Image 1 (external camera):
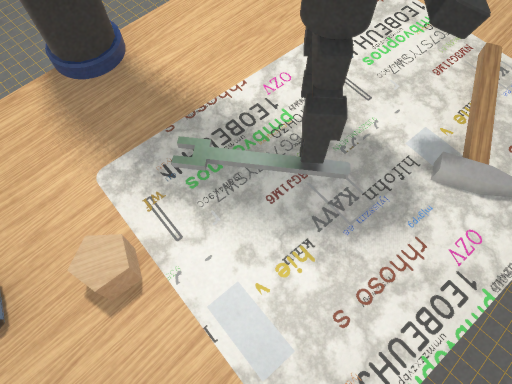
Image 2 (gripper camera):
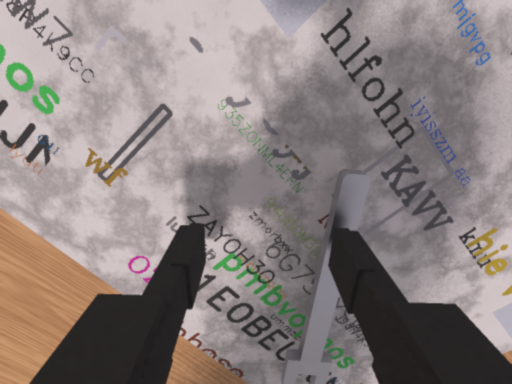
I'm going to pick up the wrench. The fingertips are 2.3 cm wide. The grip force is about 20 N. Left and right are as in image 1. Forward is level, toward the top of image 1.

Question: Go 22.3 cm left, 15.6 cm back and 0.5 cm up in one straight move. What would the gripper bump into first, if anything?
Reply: The pentagonal wooden block
